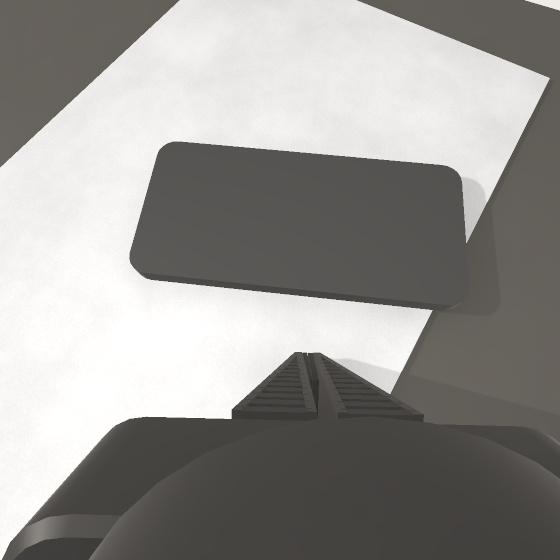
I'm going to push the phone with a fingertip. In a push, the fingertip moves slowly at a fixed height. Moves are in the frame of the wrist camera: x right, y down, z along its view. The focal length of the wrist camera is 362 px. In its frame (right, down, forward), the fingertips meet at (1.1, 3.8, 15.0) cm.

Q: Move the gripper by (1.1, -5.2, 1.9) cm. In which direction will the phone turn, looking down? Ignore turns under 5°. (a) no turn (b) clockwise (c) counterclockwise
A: c

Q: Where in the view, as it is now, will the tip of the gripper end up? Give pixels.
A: (328, 249)

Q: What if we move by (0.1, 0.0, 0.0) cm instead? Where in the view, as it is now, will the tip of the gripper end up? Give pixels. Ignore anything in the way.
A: (309, 371)

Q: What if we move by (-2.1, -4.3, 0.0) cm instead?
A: (256, 266)

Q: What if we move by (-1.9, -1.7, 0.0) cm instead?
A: (260, 330)
